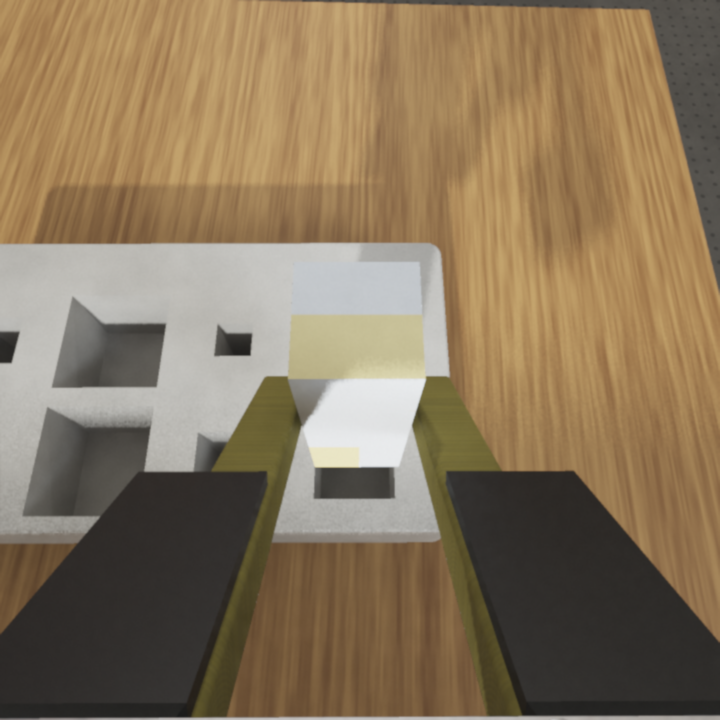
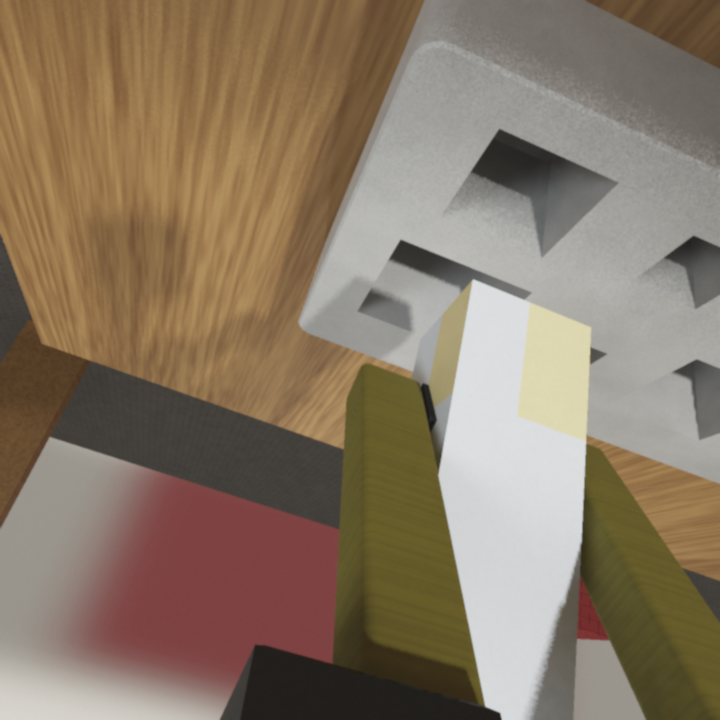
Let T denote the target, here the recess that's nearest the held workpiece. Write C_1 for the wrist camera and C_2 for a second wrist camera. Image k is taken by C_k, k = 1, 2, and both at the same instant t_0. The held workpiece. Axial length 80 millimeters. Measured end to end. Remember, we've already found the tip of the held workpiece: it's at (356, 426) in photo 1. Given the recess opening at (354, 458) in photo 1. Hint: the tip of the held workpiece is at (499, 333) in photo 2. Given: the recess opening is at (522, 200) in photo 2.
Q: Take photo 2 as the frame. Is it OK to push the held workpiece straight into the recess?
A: Yes. It's lined up and straight, so guide it straight in.
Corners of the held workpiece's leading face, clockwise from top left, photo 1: (317, 388), (396, 388), (398, 466), (315, 466)
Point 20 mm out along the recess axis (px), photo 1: (353, 446)
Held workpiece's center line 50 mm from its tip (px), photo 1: (356, 371)
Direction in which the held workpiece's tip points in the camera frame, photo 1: [-0.01, 0.39, 0.92]
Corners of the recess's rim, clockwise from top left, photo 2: (499, 128), (618, 182), (541, 258), (440, 216)
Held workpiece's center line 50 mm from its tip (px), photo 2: (467, 557)
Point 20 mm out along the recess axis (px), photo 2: (515, 259)
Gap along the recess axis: 42.0 mm
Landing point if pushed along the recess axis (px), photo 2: (516, 201)
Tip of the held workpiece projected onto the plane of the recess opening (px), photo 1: (357, 455)
